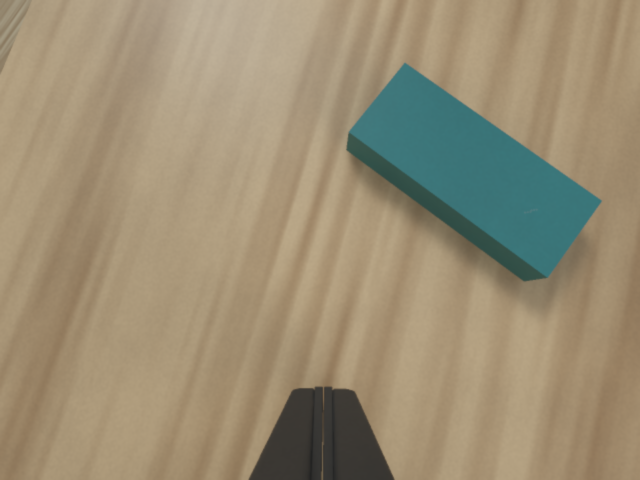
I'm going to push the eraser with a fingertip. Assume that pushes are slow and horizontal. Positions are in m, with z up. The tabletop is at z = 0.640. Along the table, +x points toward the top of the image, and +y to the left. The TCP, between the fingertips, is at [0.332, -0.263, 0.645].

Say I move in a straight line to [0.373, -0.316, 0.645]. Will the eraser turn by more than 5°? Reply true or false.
true

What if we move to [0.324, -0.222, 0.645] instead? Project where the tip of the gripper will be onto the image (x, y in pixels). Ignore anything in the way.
[124, 443]

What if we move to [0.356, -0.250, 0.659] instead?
[255, 284]

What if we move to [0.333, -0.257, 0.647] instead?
[293, 397]
